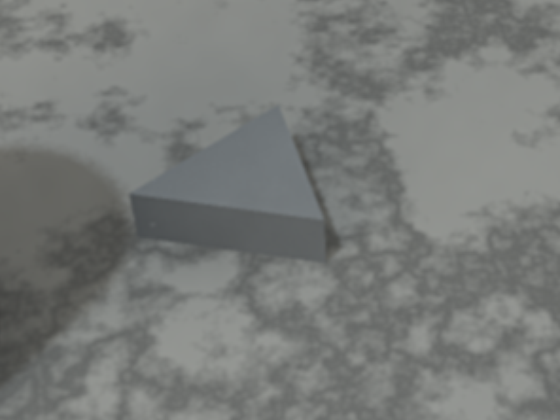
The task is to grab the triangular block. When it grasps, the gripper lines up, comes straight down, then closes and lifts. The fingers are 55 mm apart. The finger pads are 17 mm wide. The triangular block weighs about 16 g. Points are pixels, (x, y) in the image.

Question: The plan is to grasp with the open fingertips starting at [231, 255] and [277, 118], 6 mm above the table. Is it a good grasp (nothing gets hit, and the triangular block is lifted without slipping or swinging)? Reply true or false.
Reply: true
